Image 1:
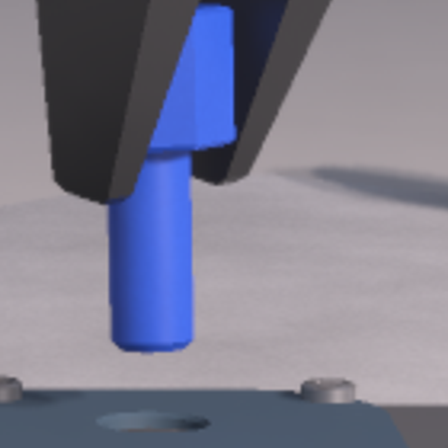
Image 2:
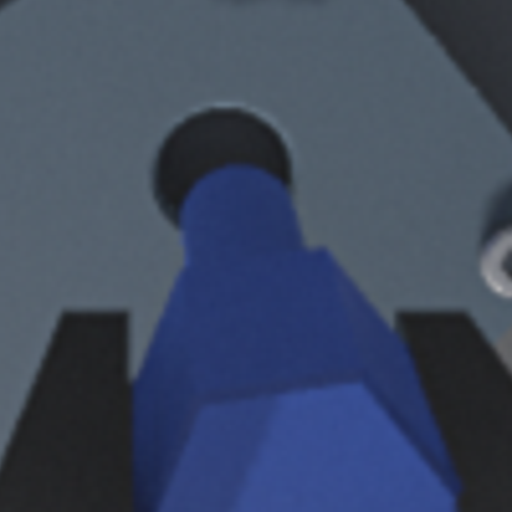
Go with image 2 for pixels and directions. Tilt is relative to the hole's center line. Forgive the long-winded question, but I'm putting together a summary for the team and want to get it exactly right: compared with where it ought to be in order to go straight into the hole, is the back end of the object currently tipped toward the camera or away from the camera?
Toward
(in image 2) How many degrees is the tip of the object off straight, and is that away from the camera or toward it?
3.4°, away from the camera
